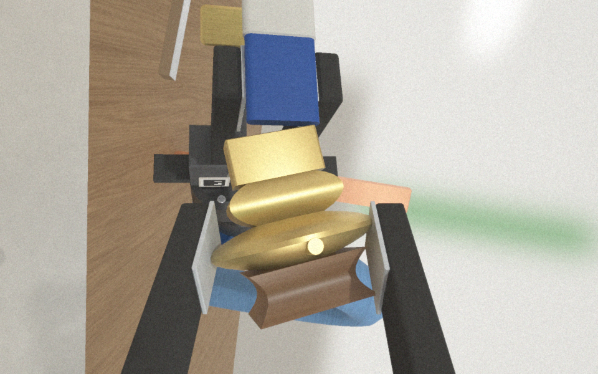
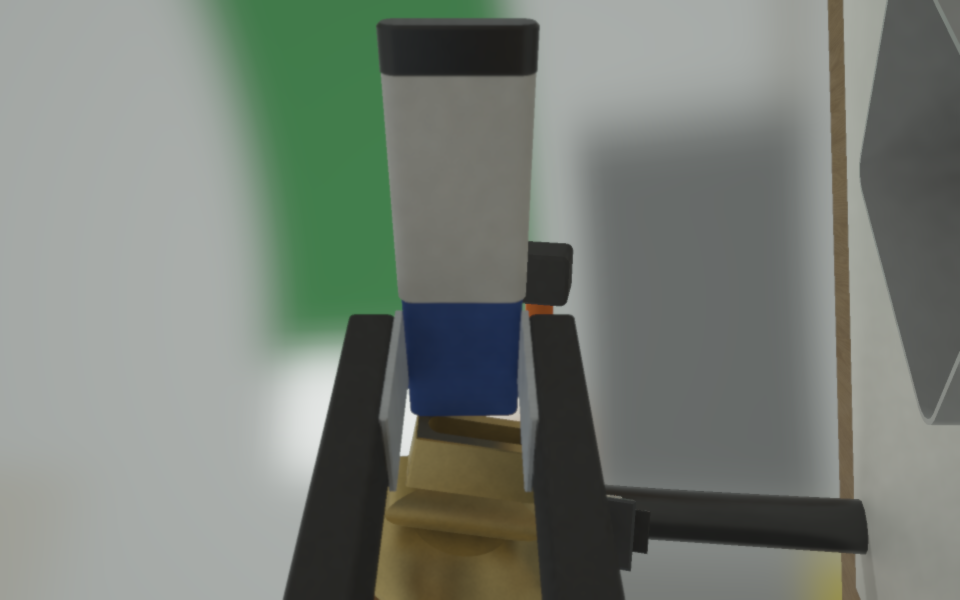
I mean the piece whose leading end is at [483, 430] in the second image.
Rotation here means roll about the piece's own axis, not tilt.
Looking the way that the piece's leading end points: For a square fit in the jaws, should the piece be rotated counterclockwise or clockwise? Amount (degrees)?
Counterclockwise, 14°

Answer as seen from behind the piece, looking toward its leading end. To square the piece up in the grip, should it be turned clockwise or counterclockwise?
Counterclockwise

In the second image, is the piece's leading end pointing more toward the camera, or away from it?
Toward
